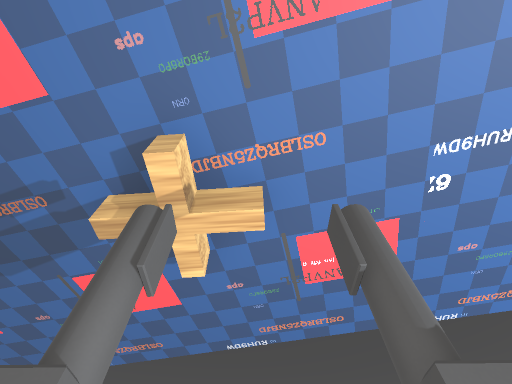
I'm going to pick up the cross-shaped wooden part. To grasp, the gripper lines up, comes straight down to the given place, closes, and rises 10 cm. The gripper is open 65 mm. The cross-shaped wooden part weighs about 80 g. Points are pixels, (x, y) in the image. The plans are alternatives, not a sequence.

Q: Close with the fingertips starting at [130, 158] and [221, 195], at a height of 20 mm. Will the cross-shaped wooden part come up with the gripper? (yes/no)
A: no

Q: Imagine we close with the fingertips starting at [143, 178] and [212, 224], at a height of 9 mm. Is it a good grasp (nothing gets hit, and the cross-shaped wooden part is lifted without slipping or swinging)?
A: Yes.

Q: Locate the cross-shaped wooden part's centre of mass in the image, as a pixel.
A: [183, 211]
